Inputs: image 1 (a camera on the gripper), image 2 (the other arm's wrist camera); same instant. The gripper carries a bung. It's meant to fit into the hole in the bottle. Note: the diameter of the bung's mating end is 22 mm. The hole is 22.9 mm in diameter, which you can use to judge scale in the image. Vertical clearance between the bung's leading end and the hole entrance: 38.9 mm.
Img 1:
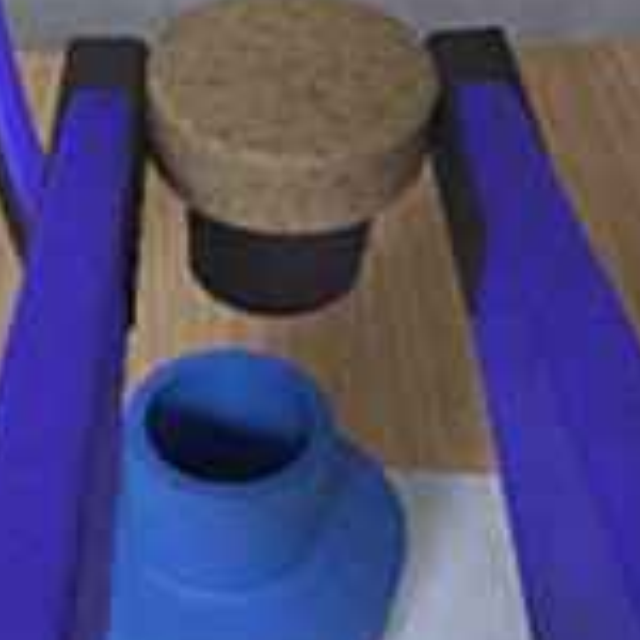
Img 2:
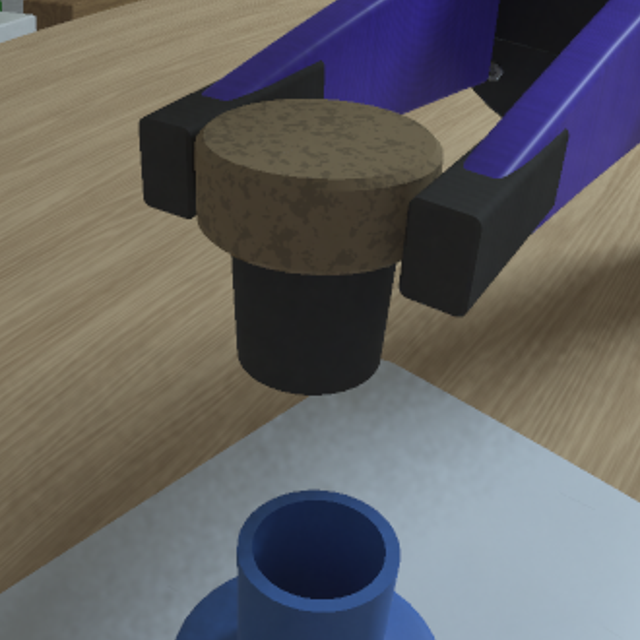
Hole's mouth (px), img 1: (229, 421)
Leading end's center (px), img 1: (275, 256)
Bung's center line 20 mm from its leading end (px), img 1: (286, 146)
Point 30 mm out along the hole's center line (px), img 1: (235, 300)
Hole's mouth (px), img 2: (319, 547)
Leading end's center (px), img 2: (309, 351)
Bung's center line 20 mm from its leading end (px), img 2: (315, 225)
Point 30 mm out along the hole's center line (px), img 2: (331, 410)
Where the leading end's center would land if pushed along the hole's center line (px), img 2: (296, 537)
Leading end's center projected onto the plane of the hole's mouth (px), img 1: (262, 420)

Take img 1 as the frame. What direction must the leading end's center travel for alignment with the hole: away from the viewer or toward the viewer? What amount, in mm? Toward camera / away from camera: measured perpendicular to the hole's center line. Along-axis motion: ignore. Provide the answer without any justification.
0.5 mm toward

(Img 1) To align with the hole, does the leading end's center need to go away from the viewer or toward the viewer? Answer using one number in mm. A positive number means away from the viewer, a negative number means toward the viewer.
-0.5

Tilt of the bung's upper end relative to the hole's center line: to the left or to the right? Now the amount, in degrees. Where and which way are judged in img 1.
1 degree right

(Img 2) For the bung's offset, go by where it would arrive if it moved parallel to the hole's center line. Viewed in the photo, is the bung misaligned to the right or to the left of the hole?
Left

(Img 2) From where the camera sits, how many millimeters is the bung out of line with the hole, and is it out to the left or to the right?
4.0 mm, to the left
